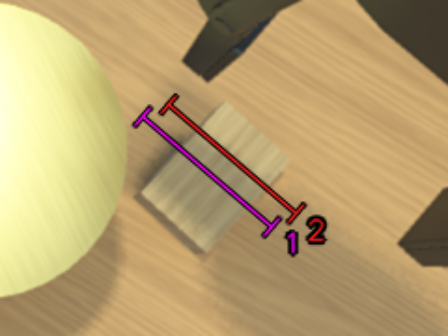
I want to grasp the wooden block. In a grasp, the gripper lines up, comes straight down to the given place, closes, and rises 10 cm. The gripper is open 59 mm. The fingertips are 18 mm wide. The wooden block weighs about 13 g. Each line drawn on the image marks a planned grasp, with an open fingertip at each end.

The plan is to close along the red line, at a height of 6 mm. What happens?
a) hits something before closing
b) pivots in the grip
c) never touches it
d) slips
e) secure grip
e
